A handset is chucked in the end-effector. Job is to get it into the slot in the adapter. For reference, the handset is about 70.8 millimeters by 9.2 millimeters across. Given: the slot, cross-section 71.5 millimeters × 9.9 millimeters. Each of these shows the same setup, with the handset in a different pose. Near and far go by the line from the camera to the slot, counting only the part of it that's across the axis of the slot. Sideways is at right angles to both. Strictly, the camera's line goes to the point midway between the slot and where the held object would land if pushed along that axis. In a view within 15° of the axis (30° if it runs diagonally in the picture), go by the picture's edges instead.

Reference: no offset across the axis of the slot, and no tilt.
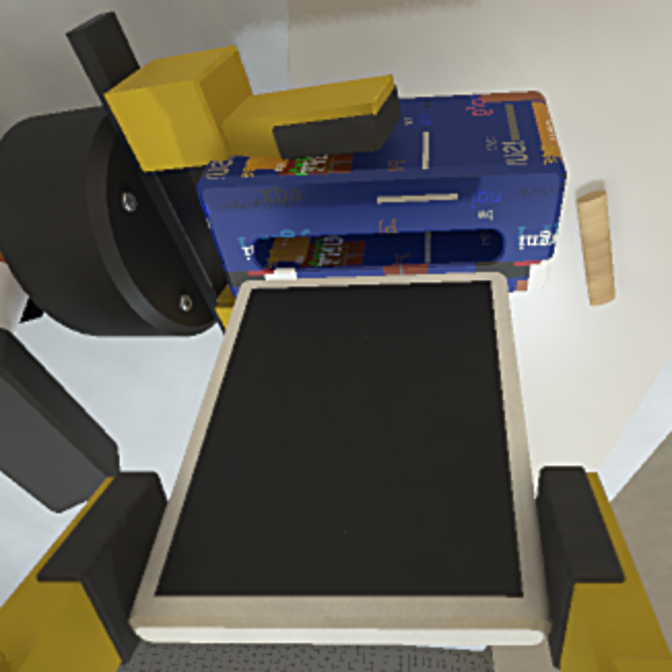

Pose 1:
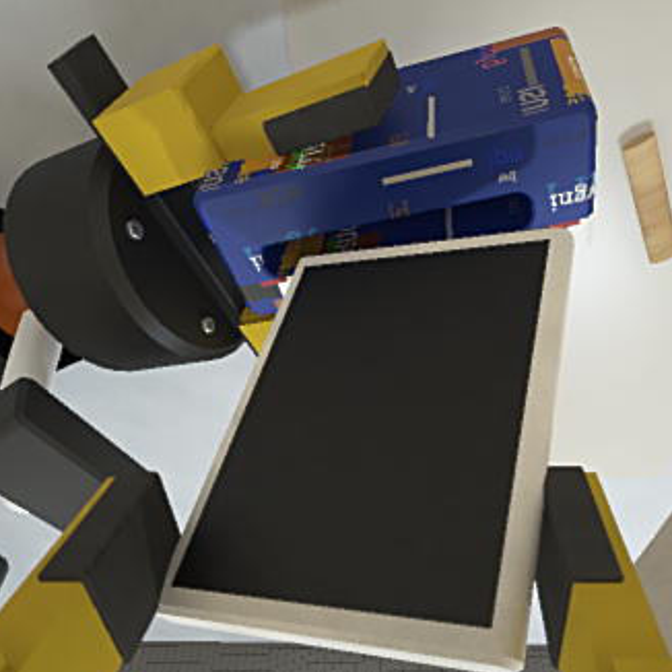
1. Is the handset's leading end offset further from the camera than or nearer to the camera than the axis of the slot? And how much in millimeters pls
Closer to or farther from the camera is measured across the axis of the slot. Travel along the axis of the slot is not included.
Nearer, 1.2 mm

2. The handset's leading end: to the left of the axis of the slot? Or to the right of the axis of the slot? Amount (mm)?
Right, 9.1 mm

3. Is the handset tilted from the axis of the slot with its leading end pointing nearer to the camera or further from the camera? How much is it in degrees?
Nearer, 8.6°

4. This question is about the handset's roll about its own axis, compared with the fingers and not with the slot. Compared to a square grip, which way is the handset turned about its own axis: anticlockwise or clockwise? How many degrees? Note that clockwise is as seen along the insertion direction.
Anticlockwise, 13.7°

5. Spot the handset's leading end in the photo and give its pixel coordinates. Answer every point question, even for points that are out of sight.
(426, 255)

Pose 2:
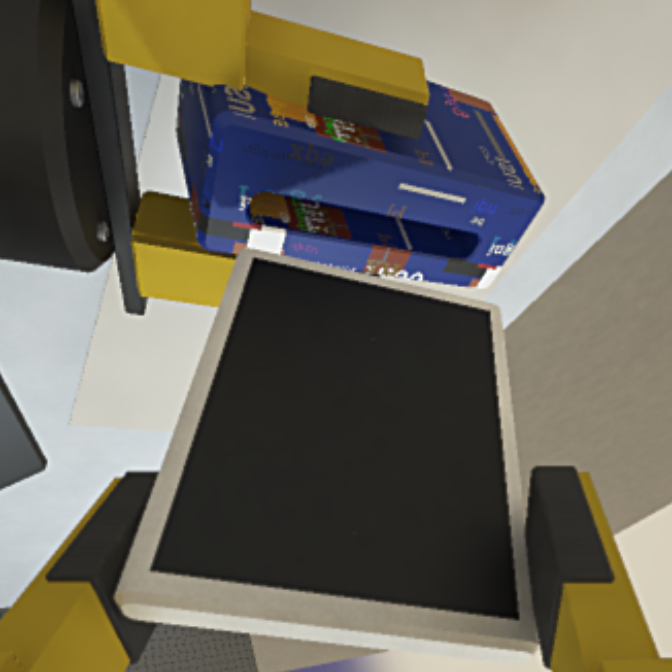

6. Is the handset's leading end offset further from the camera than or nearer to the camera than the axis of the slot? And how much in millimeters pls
Nearer, 2.1 mm

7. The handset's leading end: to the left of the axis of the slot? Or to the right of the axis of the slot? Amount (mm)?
Left, 5.9 mm

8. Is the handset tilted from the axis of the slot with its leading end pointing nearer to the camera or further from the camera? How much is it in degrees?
Further, 15.7°

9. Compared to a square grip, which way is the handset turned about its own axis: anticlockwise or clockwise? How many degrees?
Clockwise, 16.7°

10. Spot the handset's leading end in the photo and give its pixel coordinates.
(373, 288)

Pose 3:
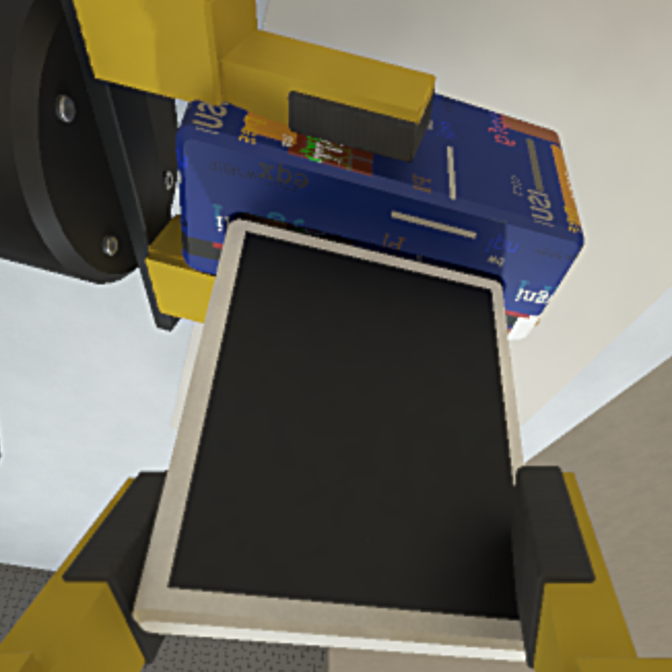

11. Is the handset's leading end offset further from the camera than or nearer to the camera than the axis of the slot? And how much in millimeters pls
0.0 mm

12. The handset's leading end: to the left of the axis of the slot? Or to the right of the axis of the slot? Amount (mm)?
0.0 mm

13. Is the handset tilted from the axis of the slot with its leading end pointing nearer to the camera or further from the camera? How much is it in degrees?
Nearer, 0.2°

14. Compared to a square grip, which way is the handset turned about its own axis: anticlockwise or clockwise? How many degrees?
Clockwise, 19.2°

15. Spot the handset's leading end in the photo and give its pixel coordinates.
(371, 263)

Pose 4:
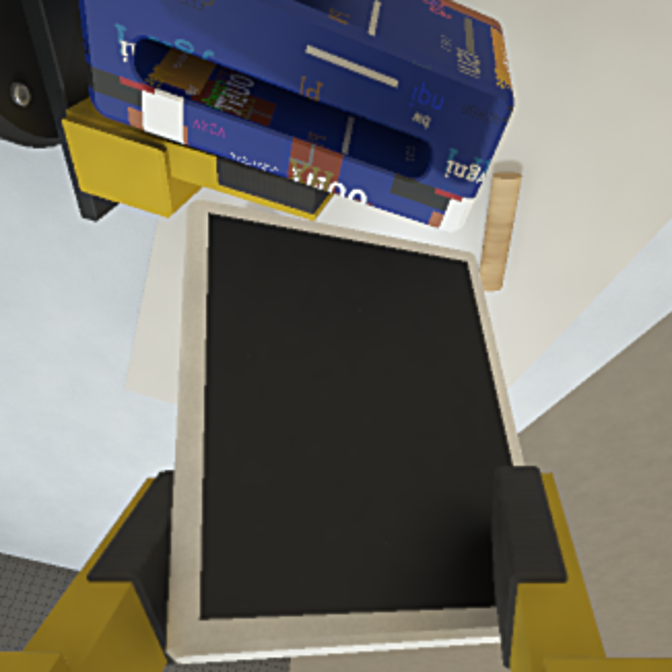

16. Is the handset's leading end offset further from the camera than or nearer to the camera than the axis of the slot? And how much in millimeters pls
Further, 11.7 mm

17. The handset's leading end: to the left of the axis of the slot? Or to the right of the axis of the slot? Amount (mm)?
Right, 18.8 mm

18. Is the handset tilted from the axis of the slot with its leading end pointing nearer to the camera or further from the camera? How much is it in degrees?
Nearer, 7.0°

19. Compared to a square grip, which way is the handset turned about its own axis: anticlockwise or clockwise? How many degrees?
Clockwise, 22.8°

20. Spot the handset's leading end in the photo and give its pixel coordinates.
(341, 239)

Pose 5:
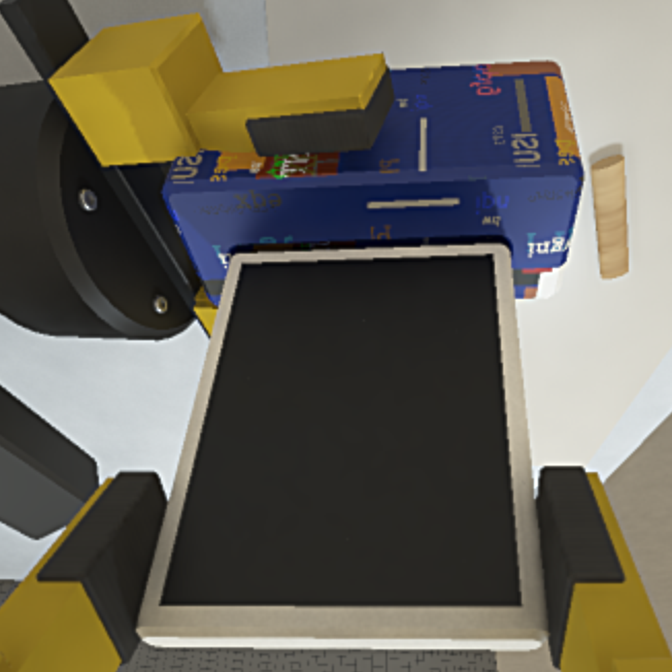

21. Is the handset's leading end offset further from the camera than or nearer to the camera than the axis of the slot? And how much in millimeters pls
Nearer, 0.1 mm

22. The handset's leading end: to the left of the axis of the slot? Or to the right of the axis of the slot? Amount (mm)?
Right, 0.2 mm

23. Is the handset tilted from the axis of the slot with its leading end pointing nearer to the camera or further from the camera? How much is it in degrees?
Nearer, 0.4°

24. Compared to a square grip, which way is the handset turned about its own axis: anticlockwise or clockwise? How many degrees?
0.0°

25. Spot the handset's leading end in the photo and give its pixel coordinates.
(369, 260)

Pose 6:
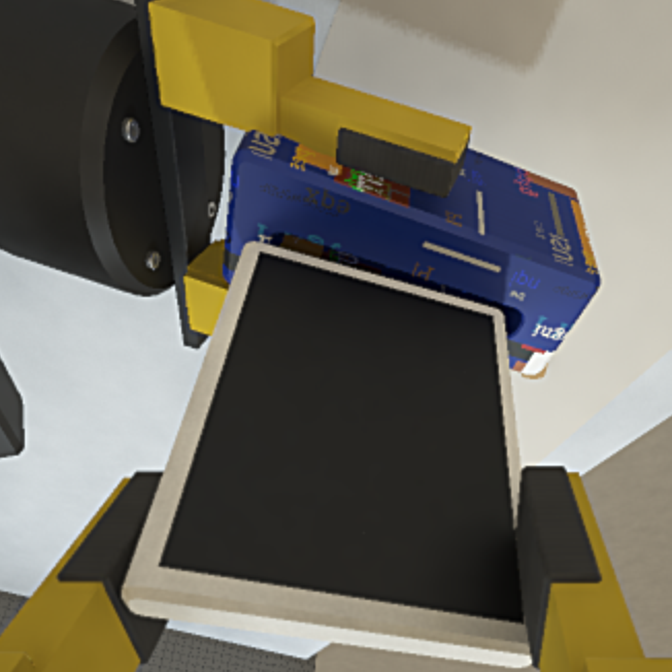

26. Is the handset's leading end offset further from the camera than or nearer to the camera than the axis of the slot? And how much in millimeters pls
Nearer, 1.1 mm

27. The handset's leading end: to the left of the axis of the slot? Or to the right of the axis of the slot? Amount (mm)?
Left, 5.8 mm

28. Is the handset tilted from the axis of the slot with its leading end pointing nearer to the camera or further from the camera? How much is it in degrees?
Nearer, 0.2°

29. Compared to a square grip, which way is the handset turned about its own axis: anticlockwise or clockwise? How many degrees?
Clockwise, 19.7°

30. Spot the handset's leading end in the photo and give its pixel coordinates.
(378, 288)
